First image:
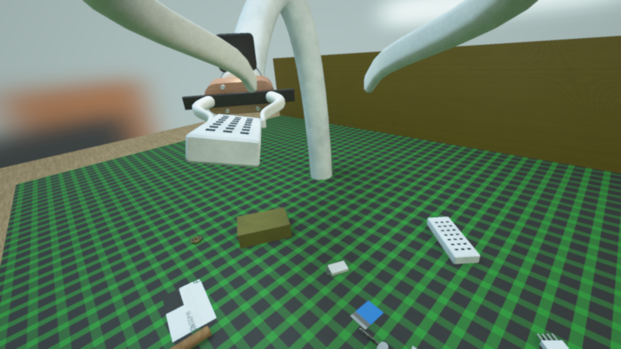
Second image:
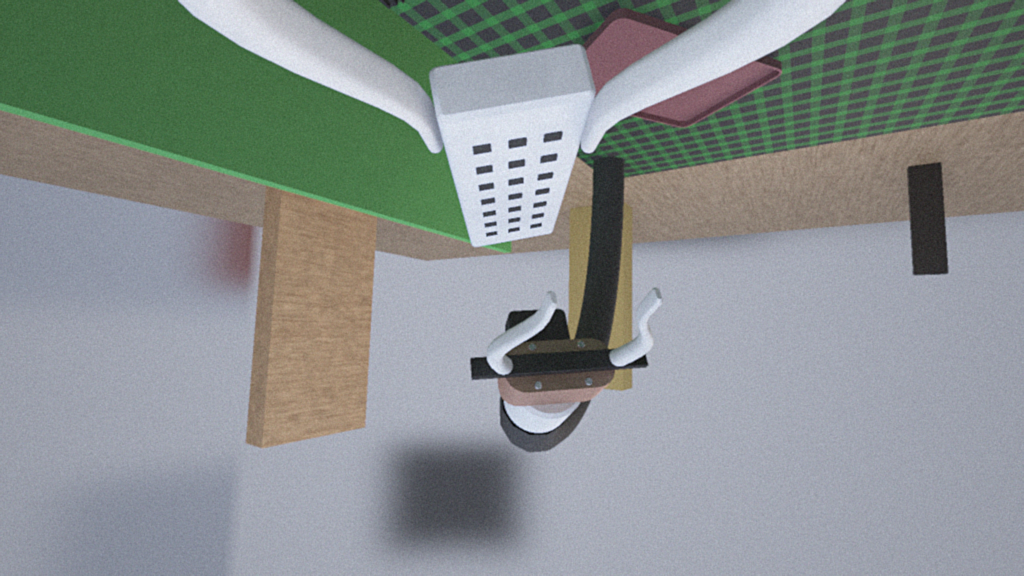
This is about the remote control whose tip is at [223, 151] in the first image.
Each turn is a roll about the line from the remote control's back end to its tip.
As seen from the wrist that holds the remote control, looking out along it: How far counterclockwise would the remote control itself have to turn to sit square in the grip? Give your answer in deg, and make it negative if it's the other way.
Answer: -11

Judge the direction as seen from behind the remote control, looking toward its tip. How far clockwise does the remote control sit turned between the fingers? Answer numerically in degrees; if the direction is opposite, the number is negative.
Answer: -11

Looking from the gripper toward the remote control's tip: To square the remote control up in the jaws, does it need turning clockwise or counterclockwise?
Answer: Clockwise

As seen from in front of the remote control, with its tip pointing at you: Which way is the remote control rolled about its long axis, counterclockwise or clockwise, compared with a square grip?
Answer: Clockwise

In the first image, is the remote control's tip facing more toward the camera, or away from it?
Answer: Toward
